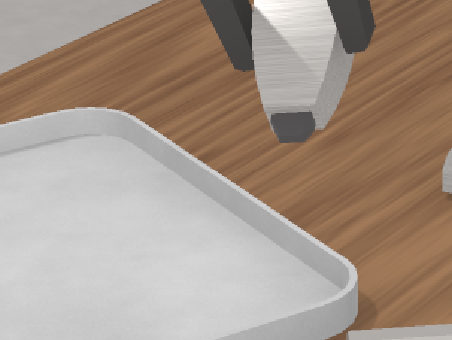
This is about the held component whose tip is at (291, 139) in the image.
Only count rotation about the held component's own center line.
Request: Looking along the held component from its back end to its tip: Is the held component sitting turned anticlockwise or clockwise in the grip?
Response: Anticlockwise
